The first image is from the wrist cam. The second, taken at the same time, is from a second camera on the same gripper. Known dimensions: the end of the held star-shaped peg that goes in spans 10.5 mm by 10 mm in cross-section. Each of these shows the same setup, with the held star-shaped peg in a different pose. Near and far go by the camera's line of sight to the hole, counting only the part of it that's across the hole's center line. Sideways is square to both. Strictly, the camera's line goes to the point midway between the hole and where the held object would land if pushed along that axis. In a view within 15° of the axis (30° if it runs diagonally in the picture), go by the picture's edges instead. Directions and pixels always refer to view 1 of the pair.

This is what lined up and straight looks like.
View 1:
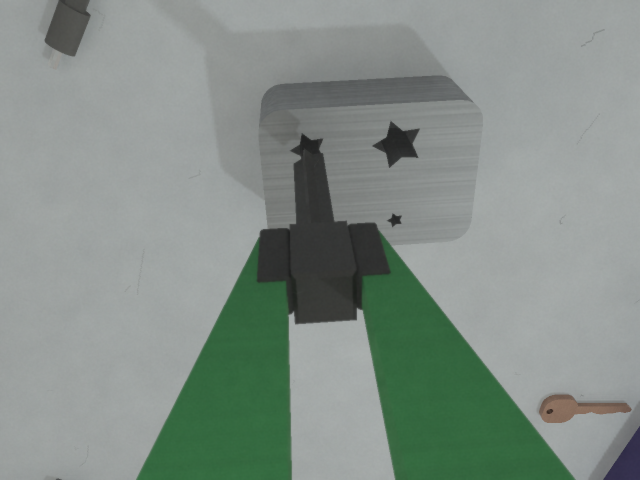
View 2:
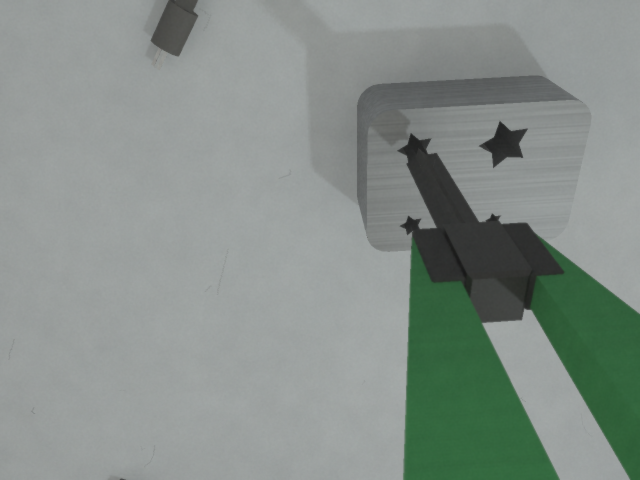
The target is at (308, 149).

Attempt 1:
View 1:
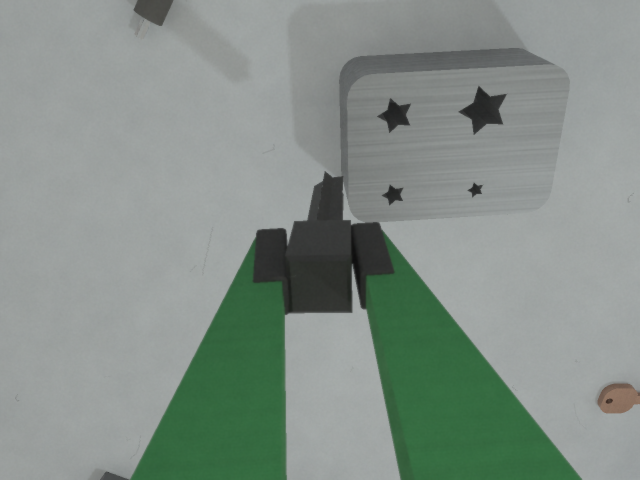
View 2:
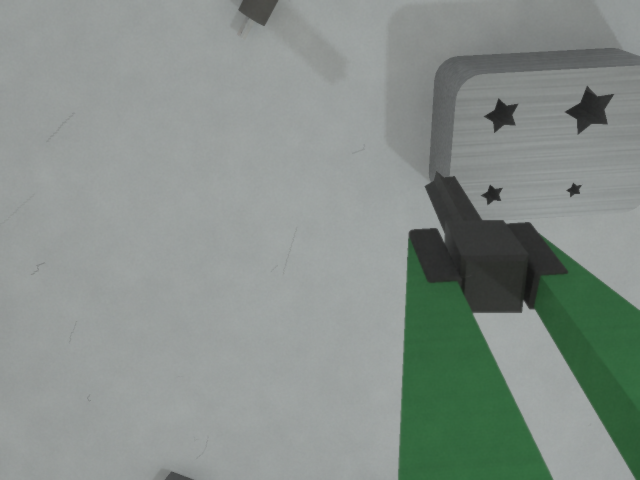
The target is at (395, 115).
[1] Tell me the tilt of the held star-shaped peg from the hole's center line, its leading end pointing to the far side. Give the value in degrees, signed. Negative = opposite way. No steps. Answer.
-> 8

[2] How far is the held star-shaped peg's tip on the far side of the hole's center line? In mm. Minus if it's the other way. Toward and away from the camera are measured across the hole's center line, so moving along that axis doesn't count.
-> 8.8
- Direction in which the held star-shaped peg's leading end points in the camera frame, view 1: [0.05, -0.38, 0.92]
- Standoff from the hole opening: 16.9 mm

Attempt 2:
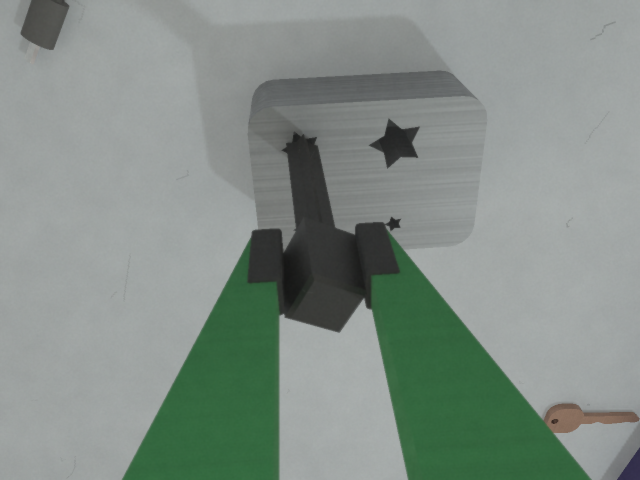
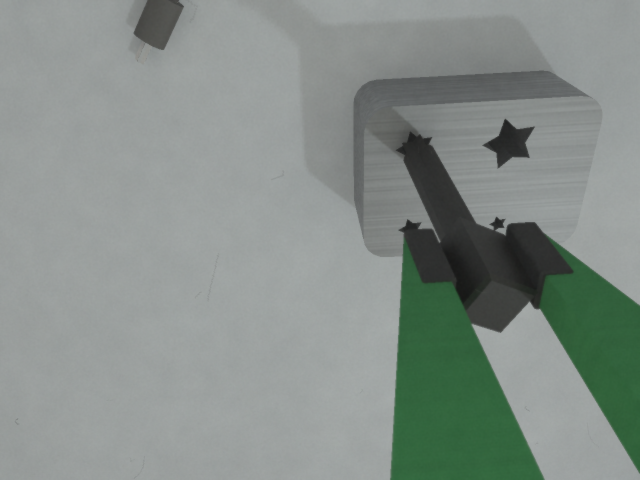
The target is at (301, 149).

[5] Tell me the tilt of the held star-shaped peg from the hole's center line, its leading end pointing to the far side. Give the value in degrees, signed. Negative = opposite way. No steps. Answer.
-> -6

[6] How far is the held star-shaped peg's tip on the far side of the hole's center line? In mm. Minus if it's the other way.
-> -0.4
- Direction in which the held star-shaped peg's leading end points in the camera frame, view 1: [-0.10, -0.60, 0.79]
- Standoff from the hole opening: 0.7 mm

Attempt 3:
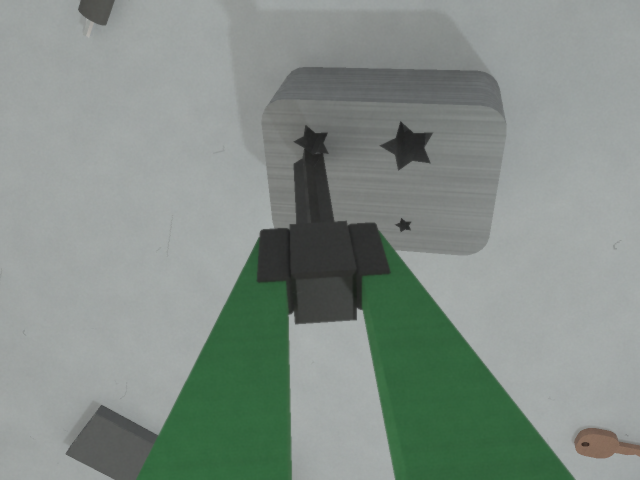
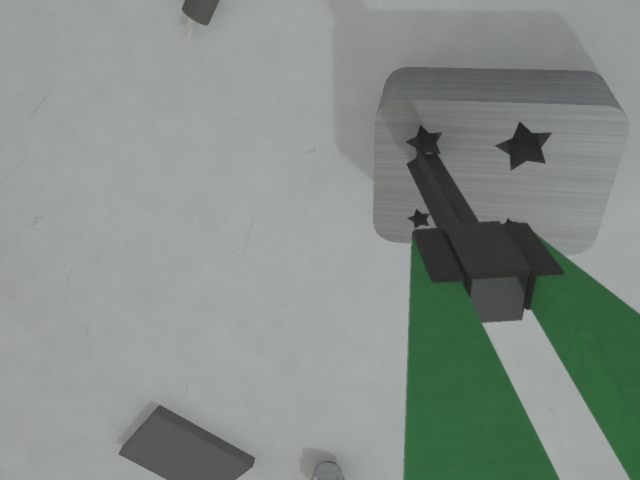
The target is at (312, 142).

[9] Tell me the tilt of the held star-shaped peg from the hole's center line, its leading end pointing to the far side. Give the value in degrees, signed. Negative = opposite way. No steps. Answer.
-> 10

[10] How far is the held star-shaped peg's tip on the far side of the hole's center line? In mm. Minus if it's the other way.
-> 5.0
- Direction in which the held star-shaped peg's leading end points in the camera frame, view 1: [-0.06, -0.52, 0.85]
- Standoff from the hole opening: 4.1 mm
